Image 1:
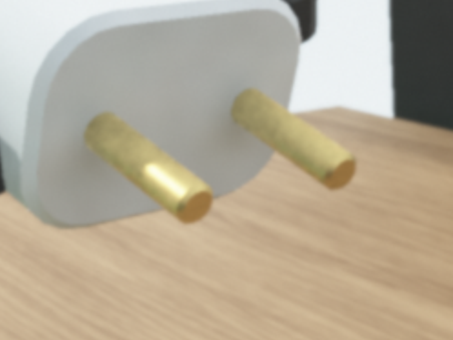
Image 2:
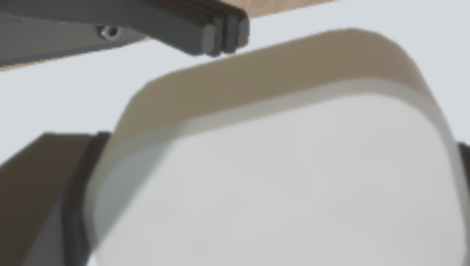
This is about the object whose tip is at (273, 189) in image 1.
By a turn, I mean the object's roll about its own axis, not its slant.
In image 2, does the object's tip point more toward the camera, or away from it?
Away
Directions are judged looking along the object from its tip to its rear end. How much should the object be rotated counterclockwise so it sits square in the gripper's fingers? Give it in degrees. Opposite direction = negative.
16
